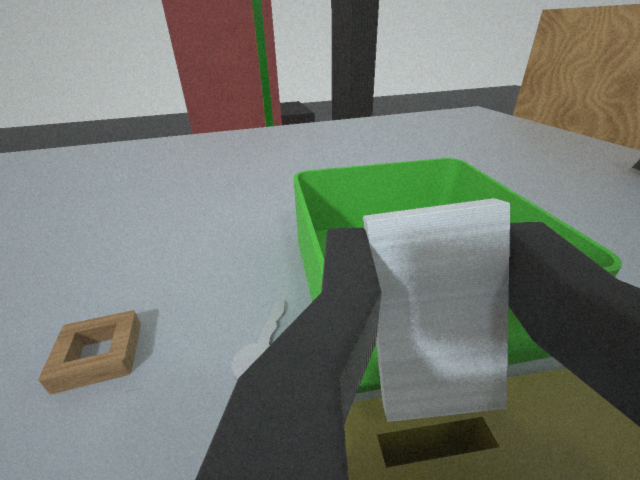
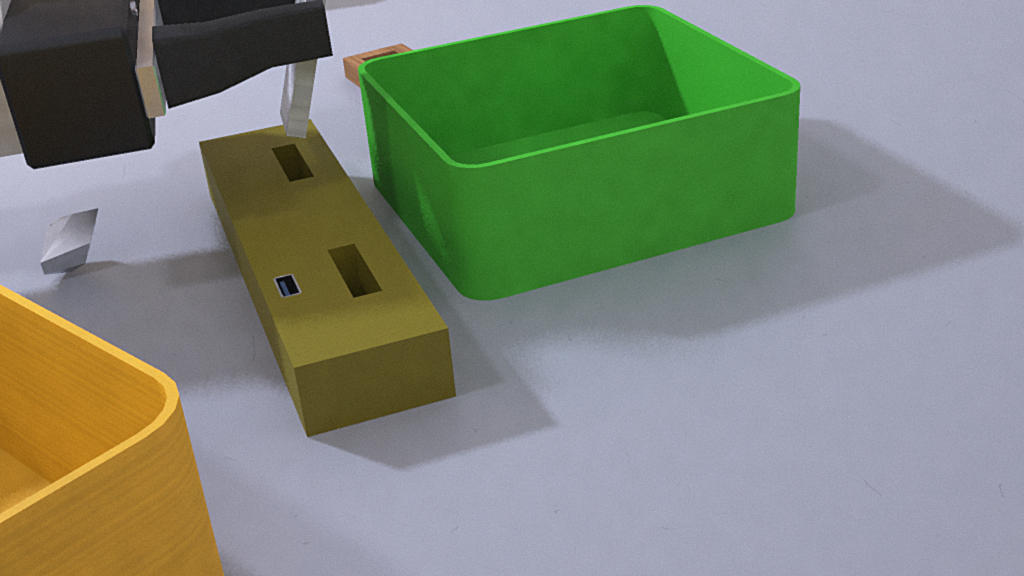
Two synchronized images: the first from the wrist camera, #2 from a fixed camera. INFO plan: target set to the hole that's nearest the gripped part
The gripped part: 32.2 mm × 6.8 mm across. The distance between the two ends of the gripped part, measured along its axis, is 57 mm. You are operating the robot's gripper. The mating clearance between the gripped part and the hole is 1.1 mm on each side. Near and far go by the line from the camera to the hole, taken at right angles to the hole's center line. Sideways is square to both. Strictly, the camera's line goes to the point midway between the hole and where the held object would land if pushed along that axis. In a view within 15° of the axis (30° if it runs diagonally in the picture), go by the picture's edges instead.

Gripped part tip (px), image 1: x=441, y=406
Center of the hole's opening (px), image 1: x=437, y=440
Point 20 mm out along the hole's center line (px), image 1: x=449, y=402
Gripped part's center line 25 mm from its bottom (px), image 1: x=438, y=327
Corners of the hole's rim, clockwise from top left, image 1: x=376, y=434, x=482, y=416, x=499, y=447, x=386, y=467
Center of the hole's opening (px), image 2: x=292, y=162
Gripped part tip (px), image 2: x=292, y=125
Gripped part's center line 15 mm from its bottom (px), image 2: x=297, y=86
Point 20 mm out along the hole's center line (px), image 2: x=283, y=112
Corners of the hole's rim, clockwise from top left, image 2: x=271, y=148, x=294, y=143, x=314, y=176, x=289, y=181
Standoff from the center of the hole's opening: 14.2 mm
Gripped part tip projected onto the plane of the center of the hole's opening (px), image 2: x=298, y=160
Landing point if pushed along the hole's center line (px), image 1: x=433, y=432
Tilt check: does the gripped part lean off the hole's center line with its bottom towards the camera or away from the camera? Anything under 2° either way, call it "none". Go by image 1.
Towards
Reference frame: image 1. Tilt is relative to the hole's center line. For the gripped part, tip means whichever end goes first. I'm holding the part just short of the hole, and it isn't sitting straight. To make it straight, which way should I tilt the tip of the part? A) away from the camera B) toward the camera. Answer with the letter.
A
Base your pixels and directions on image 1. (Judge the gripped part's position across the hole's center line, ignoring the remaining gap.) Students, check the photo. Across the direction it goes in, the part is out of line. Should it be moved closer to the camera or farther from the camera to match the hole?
Closer
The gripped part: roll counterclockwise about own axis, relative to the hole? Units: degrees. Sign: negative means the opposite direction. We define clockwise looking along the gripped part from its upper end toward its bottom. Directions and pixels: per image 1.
-7
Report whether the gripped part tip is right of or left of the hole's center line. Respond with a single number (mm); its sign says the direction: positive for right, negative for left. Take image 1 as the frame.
-1.5
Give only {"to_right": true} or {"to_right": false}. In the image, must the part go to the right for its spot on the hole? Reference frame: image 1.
{"to_right": true}
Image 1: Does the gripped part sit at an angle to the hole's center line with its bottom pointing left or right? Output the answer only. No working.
Right
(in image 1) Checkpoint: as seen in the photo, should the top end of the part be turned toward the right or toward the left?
right
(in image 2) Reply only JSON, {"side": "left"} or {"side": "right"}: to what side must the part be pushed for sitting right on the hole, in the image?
{"side": "left"}
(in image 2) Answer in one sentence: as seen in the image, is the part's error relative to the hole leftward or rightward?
Its error is rightward.
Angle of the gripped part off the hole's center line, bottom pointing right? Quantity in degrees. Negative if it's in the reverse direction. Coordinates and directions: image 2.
-17
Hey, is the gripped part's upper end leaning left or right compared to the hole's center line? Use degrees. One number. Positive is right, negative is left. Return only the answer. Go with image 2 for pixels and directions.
17
